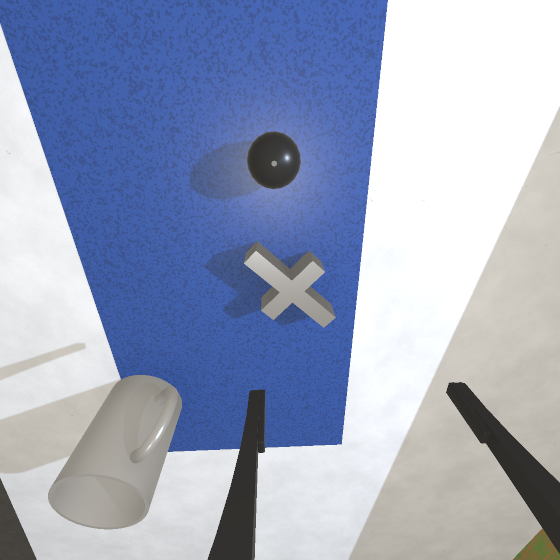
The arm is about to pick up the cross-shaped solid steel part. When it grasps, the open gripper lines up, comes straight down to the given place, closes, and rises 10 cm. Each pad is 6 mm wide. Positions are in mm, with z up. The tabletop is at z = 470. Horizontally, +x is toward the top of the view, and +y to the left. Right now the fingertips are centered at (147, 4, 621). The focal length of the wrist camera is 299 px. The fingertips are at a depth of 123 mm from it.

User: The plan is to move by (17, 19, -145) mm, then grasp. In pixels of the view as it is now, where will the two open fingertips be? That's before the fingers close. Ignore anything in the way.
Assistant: (244, 240) and (335, 238)

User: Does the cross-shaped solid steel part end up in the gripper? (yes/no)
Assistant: no
